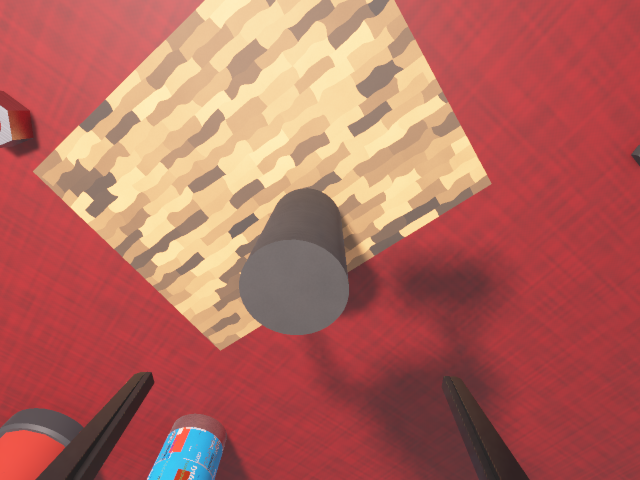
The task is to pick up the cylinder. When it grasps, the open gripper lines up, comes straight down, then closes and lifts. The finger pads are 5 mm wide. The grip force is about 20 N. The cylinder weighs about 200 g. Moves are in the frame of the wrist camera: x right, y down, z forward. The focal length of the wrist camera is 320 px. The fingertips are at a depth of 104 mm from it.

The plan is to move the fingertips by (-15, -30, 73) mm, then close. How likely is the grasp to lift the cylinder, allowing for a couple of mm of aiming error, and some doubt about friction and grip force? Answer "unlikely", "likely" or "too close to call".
likely

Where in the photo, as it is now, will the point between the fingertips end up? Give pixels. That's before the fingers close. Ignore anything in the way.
(279, 266)

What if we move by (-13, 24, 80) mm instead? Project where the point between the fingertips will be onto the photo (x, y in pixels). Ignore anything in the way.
(283, 359)

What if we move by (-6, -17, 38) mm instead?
(288, 303)

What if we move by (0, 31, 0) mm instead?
(296, 472)

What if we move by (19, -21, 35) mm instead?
(345, 296)
